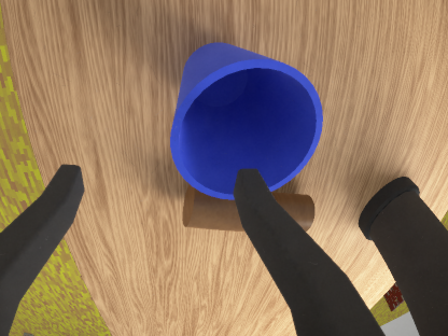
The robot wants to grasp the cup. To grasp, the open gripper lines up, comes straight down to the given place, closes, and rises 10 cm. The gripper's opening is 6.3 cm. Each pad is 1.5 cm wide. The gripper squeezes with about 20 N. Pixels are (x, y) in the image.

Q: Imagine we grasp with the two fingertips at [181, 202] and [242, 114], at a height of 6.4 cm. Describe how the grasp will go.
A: It's held firmly, and lifts cleanly.
